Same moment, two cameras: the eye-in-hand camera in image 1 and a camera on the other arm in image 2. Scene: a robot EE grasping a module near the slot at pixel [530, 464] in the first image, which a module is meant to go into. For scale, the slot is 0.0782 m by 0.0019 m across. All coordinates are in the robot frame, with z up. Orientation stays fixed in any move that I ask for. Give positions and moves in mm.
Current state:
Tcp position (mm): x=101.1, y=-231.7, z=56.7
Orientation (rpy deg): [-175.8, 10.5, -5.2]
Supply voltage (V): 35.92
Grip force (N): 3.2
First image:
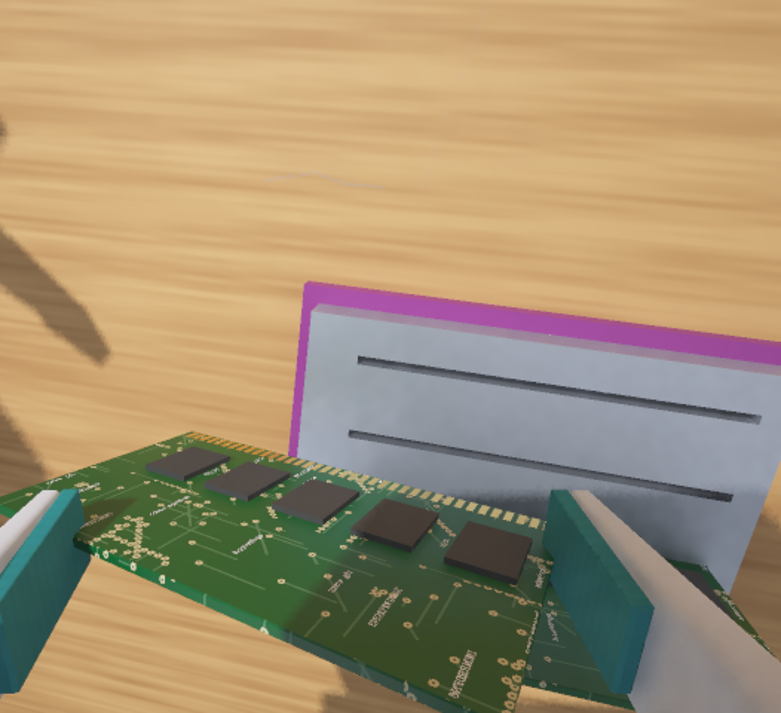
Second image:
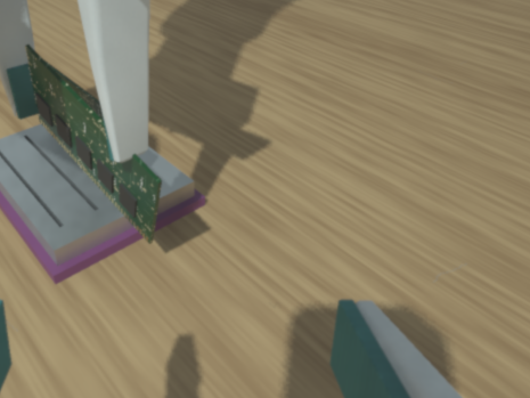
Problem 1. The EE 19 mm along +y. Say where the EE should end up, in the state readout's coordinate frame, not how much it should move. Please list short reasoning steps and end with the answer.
Now at x=101.1, y=-231.7, z=56.7
Move by x=0.0, y=19.0, z=0.0
x: 101.1 + 0.0 = 101.1
y: -231.7 + 19.0 = -212.7
z: 56.7 + 0.0 = 56.7
Final answer: x=101.1, y=-212.7, z=56.7
